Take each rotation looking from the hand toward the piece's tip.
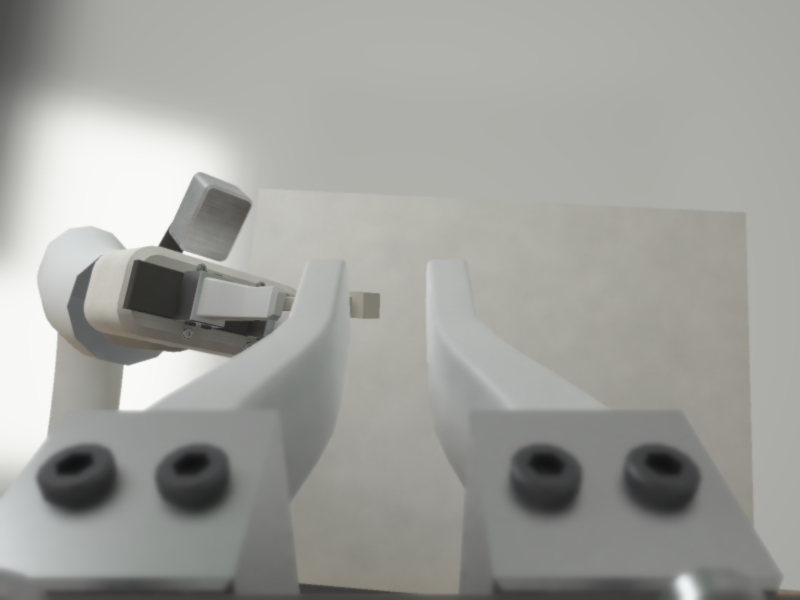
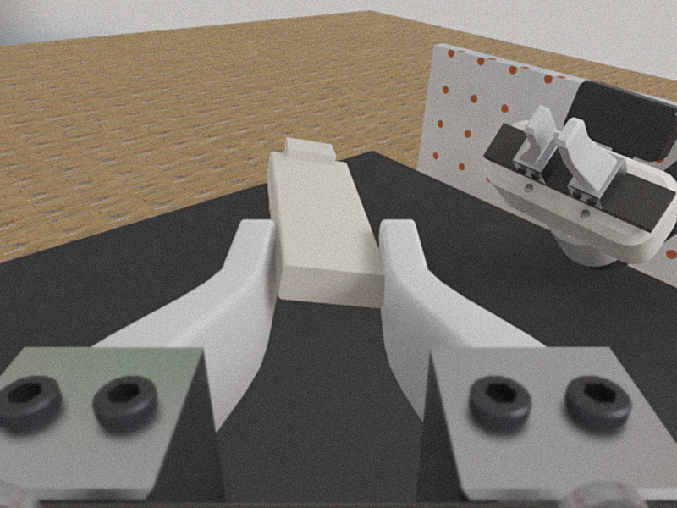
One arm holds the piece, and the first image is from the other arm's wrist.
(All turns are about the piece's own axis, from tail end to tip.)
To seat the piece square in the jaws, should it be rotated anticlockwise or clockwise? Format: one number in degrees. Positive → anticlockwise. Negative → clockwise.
12
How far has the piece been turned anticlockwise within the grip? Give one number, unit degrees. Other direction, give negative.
-12
